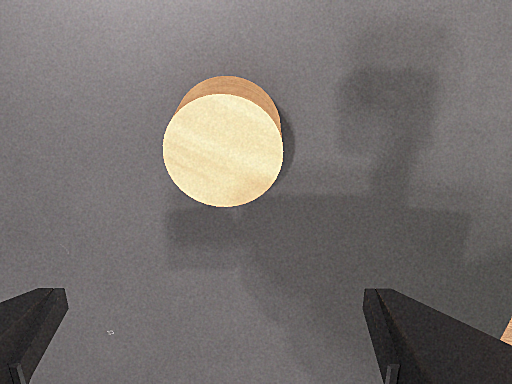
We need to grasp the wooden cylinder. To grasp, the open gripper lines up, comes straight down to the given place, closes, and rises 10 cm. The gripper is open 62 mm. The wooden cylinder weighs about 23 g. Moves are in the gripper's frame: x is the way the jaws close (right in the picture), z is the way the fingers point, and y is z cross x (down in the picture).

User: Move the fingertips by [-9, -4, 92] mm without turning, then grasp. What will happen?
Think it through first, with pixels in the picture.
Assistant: Open fingertips: [130, 135] and [295, 135]
Their height above the table: 13 mm
Way in: clear.
The fingers overlap it by 14 mm from their tips.
Width at the pads: 41 mm
Once gripped, the pads press on it head-on.
Weight: about 23 g
Center of mass: [225, 140], 2 mm horizontally from the middle of where it's gripped
The pads can hold that.
Answer: It's held firmly, and lifts cleanly.
